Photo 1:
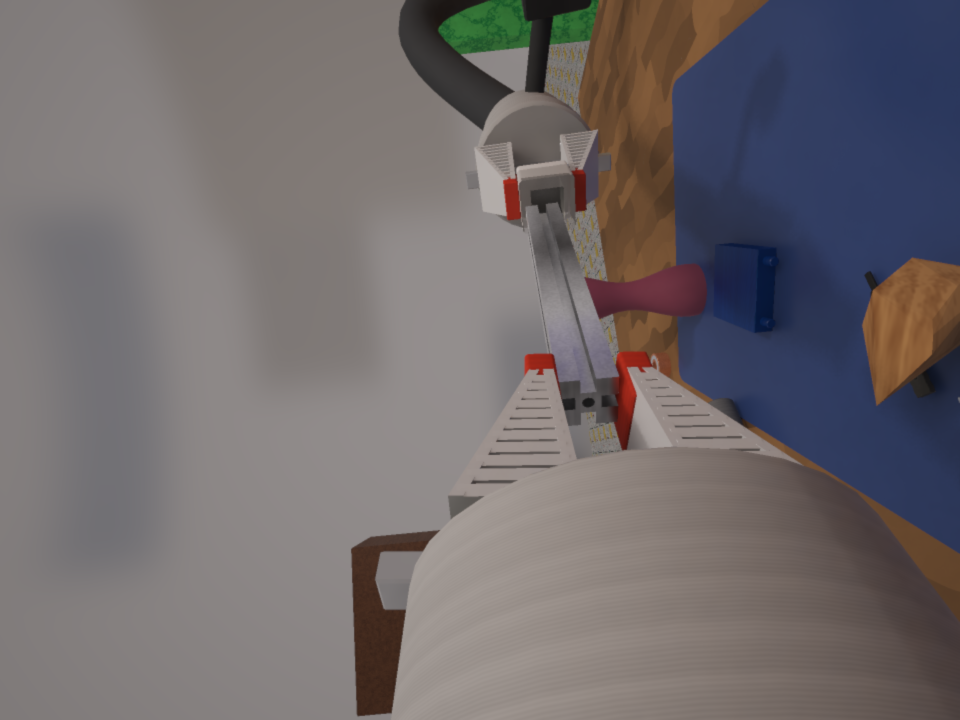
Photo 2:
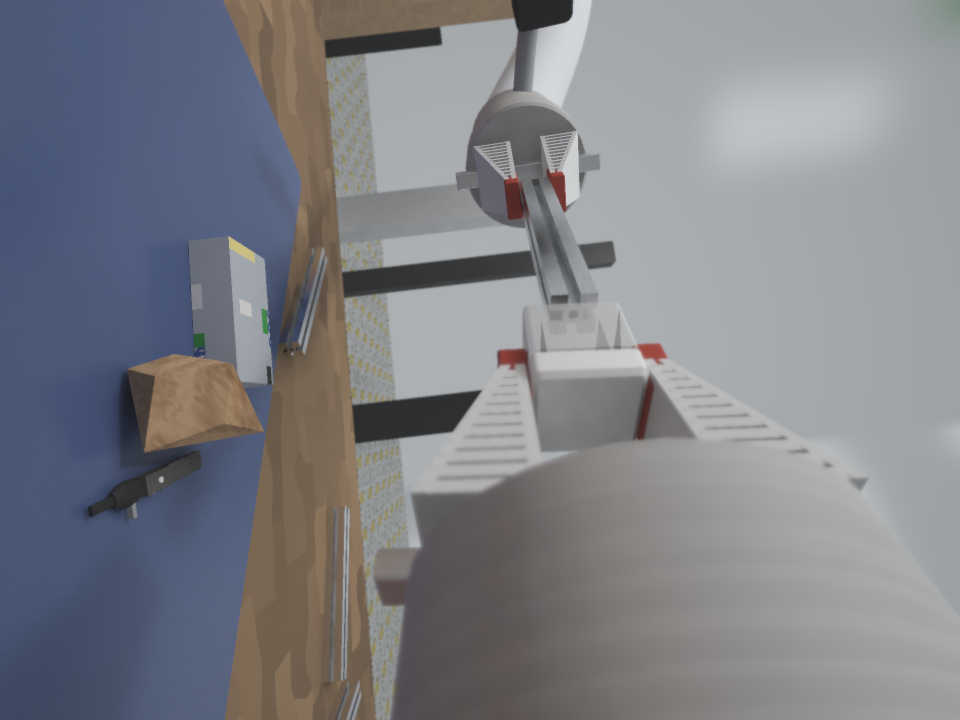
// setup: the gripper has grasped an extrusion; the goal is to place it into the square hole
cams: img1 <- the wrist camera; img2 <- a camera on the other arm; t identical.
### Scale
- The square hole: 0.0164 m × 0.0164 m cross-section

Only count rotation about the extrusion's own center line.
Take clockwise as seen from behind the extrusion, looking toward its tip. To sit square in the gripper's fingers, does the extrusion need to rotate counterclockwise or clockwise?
clockwise
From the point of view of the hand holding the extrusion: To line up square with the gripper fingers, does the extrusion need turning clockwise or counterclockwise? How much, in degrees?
5 deg clockwise
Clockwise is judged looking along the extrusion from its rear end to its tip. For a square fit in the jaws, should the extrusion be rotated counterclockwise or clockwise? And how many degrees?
5 deg clockwise
